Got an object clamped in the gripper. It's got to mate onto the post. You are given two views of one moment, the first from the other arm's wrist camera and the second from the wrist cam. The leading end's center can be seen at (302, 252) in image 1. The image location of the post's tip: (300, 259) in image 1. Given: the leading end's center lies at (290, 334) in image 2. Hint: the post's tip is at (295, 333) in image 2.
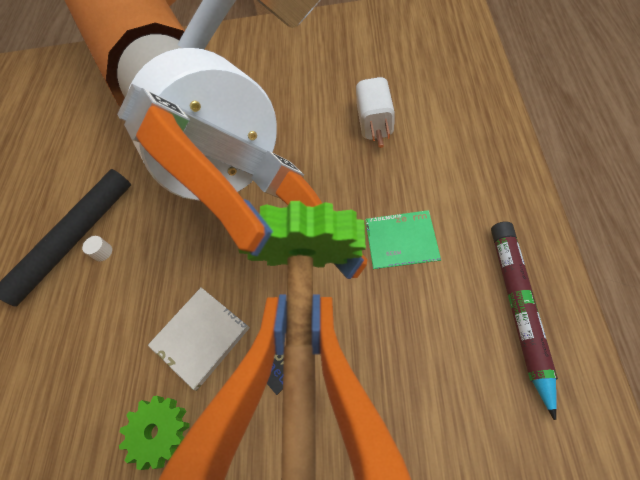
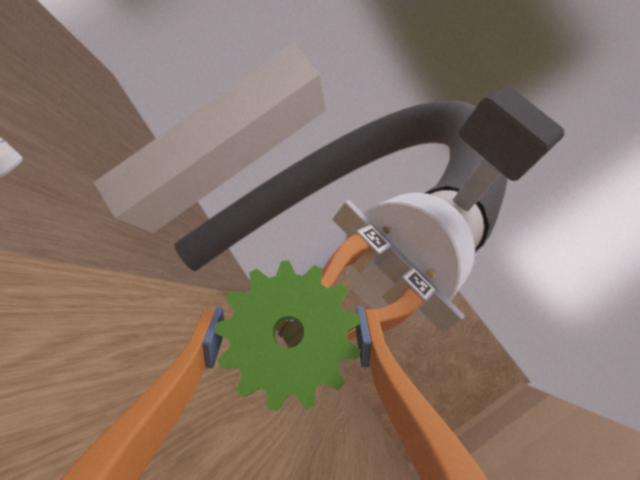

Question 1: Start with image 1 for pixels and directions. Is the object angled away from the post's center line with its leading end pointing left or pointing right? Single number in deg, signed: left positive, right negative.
0
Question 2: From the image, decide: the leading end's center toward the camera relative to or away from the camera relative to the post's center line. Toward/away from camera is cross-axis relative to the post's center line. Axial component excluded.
Away
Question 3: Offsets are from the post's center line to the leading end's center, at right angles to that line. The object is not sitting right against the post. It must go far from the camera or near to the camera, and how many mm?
Near to the camera, by 1.6 mm.
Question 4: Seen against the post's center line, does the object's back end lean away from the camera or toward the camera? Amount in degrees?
Away, 1 degree
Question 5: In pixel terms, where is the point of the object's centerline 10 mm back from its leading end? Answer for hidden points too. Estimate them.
(302, 225)
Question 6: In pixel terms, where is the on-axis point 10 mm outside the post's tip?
(300, 231)
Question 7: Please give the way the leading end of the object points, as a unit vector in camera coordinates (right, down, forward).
[0.01, 0.95, -0.32]
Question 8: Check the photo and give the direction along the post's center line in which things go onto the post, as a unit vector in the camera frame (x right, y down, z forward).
[0.01, 0.95, -0.30]
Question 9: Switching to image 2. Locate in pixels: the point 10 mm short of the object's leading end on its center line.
(288, 331)
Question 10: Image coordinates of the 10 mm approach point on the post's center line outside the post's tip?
(294, 330)
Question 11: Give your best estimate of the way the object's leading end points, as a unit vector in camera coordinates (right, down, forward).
[-0.01, 0.31, 0.95]
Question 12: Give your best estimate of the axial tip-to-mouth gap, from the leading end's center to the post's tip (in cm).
0.28 cm
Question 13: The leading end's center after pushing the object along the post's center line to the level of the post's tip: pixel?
(290, 335)
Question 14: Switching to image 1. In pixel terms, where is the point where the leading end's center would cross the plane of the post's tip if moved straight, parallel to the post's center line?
(302, 260)
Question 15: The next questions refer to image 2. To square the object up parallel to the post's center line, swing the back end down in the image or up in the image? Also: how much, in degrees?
Up, 1 degree
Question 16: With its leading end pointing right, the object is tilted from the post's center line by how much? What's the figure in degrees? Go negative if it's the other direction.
0
